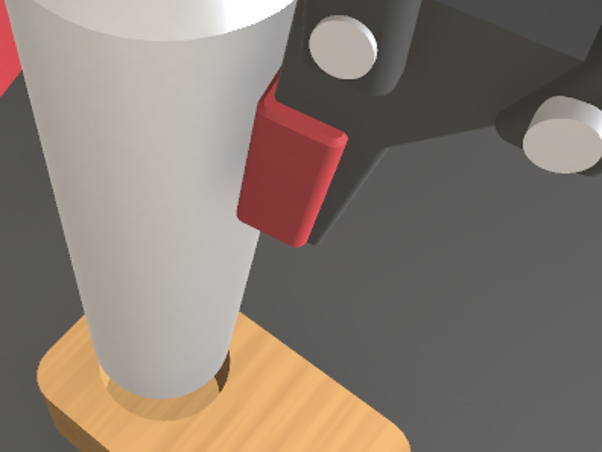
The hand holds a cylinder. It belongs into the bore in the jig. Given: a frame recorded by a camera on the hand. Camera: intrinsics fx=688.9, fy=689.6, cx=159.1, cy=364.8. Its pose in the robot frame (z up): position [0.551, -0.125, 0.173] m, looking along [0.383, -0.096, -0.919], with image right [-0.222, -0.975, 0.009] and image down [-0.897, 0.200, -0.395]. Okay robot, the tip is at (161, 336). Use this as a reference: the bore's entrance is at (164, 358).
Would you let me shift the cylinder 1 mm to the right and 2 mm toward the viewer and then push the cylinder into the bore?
No. Tilt the cylinder's upper end 4° away from the viewer, pivoting on its tip. Then make that move, and push it straight in.
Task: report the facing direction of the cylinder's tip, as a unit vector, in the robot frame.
[0.07, -0.02, -1.00]
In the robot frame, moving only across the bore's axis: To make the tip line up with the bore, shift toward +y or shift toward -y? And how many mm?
0 mm
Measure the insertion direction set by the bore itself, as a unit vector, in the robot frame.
[0.00, 0.00, -1.00]
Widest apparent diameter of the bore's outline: 132 px
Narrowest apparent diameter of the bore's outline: 120 px
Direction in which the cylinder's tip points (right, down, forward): [0.00, 0.33, 0.94]
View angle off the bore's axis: 24°
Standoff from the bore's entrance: 8 mm
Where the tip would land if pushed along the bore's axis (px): (160, 350)
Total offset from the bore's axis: 2 mm
